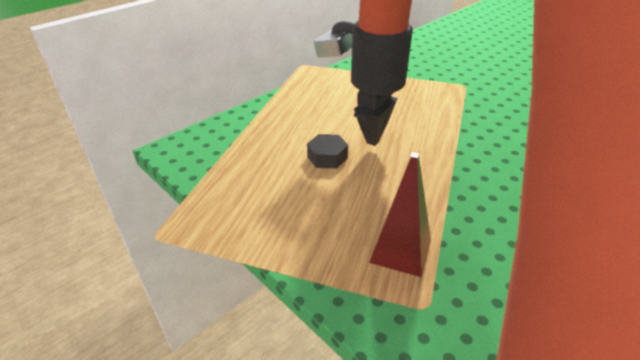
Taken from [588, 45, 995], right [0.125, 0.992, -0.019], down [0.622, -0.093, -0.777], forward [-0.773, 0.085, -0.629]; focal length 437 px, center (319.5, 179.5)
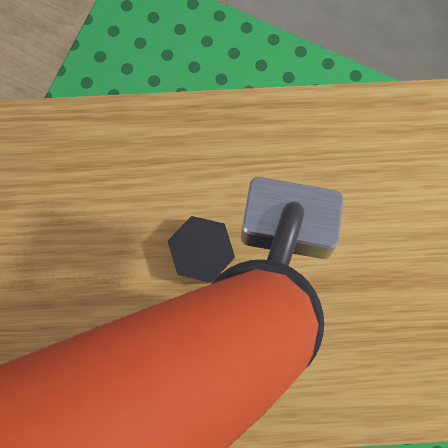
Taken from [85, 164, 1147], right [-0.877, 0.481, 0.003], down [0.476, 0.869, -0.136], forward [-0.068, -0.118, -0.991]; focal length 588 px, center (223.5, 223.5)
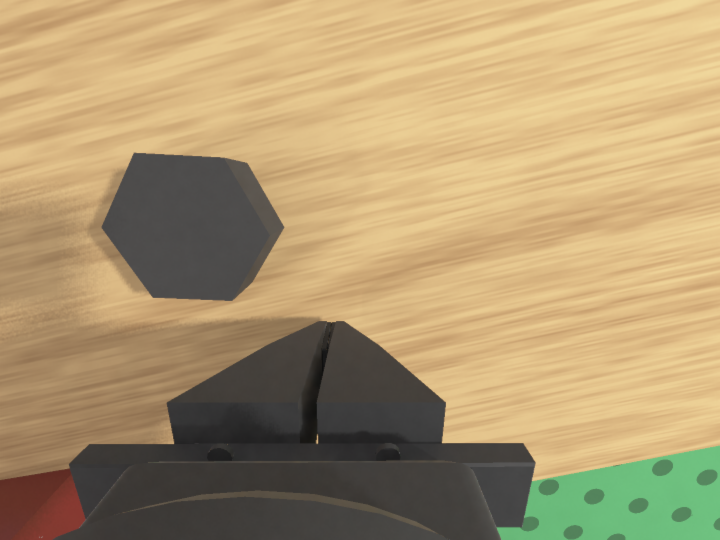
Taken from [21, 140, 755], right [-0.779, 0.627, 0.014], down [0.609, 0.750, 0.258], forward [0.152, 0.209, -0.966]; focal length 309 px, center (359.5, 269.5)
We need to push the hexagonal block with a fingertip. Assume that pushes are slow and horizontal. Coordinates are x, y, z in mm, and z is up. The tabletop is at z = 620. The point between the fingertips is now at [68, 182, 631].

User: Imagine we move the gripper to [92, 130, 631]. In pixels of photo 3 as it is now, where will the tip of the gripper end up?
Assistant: [206, 279]

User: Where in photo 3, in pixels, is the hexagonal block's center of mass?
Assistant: [202, 227]

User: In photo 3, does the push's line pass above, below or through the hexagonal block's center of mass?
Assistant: Below it

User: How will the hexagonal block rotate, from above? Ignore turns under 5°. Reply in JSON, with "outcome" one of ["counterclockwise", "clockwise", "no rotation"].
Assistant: {"outcome": "clockwise"}
